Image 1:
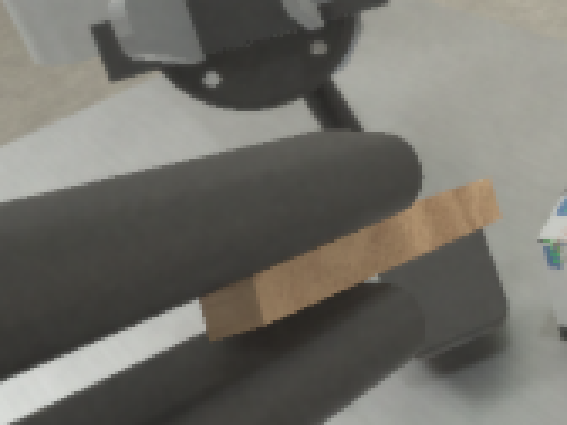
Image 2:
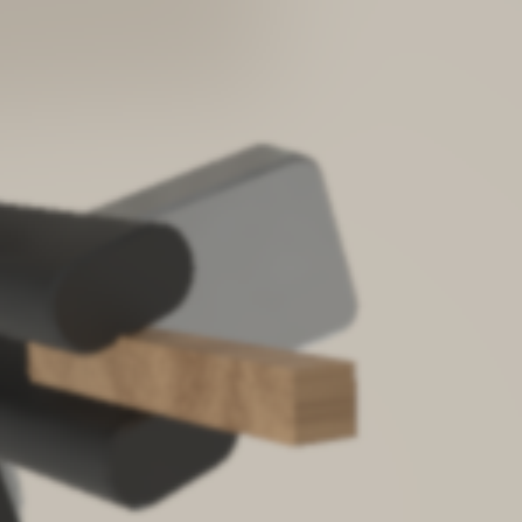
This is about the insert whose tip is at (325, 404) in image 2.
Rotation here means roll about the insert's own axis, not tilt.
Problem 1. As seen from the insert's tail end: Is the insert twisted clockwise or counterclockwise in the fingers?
counterclockwise
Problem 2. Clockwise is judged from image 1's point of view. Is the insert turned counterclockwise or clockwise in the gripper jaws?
counterclockwise
